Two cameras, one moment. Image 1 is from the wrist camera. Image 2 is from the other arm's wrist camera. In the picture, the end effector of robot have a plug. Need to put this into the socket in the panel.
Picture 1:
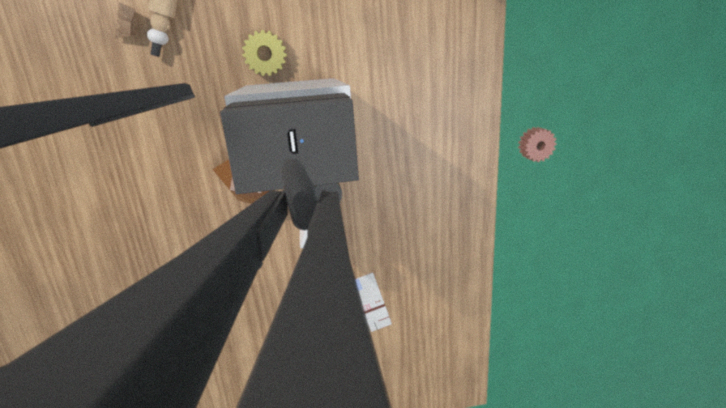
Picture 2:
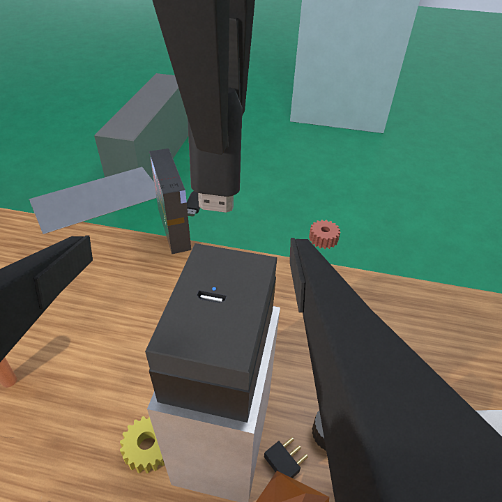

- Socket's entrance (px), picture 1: (292, 141)
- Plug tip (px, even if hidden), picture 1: (292, 175)
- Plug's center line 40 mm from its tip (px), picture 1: (302, 203)
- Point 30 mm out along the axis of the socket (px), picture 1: (292, 152)
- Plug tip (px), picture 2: (215, 208)
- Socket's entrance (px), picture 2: (211, 296)
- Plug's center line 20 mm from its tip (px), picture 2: (215, 163)
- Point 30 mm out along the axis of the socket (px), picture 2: (208, 255)
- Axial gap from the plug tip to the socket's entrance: 58.0 mm
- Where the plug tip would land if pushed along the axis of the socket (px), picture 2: (219, 298)
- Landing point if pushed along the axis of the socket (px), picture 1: (293, 149)

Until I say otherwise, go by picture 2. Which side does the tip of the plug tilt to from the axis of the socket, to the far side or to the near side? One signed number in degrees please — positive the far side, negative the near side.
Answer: -6

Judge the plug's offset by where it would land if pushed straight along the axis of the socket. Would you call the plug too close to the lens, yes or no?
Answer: Yes

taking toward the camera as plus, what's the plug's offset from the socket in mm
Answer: +1.4 mm

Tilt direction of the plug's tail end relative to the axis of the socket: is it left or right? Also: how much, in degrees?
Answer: Right, 2°

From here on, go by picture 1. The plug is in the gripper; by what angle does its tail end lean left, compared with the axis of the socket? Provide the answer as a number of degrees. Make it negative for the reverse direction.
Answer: -6

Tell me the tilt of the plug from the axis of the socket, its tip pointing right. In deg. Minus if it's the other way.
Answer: -6
